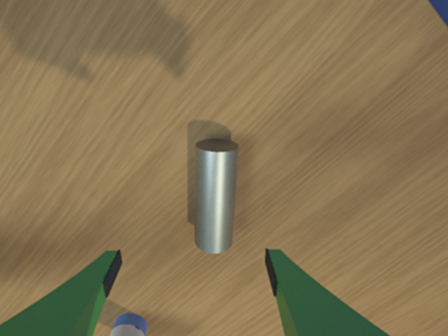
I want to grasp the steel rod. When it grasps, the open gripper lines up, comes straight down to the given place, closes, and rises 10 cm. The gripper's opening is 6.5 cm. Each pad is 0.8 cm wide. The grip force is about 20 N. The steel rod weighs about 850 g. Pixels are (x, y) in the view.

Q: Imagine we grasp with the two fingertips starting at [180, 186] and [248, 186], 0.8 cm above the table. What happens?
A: It's held firmly, and lifts cleanly.
